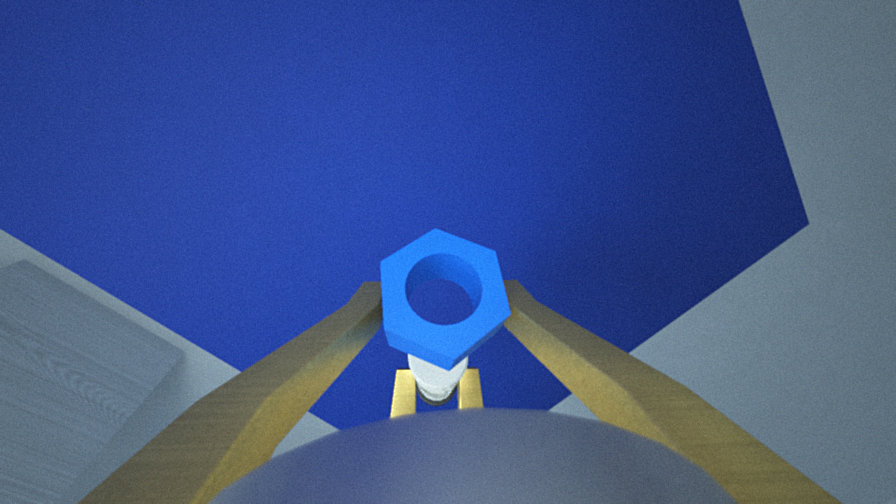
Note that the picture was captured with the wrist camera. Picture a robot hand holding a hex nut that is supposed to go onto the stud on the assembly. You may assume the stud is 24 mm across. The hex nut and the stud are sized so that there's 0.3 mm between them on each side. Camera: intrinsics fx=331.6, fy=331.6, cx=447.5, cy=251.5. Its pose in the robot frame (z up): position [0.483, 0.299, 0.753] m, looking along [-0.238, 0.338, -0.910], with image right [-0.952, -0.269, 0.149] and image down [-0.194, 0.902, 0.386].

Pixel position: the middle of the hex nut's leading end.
[440, 308]

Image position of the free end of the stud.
[438, 356]

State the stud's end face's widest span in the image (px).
58

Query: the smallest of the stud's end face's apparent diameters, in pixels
56

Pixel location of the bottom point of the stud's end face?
[438, 386]

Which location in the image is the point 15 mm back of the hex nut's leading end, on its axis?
[442, 293]

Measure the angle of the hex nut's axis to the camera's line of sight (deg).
20

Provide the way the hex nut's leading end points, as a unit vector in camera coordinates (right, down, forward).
[-0.08, 0.49, 0.87]

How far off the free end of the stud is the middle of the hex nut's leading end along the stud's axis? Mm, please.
Unclear from nearly end-on: about 13 to 27 mm. A side view would help.

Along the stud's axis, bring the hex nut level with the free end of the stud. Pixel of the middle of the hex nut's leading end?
[439, 319]

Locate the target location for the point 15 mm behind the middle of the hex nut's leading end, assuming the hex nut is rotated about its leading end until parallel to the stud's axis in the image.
[440, 295]

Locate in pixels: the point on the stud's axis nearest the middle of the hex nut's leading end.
[438, 349]

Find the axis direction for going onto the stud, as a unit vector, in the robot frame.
[-0.26, 0.72, -0.65]

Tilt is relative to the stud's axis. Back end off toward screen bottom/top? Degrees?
Toward screen top, 2°

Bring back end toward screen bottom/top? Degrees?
Toward screen bottom, 2°

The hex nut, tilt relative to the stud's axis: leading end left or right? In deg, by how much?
2° left

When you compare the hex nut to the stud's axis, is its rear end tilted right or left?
Right

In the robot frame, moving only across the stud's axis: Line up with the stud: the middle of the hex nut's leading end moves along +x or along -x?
-x

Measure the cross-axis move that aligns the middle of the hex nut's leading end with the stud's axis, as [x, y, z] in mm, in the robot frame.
[-0.7, 9.5, 10.8]

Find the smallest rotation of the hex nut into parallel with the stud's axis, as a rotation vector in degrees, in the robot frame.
[-3, 1, 2]

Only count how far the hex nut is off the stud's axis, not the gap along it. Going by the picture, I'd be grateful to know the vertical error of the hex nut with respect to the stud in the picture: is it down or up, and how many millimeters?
Up, 14 mm

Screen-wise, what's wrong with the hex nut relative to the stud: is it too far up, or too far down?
It's too far up on the screen.

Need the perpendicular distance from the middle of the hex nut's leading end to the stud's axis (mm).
14
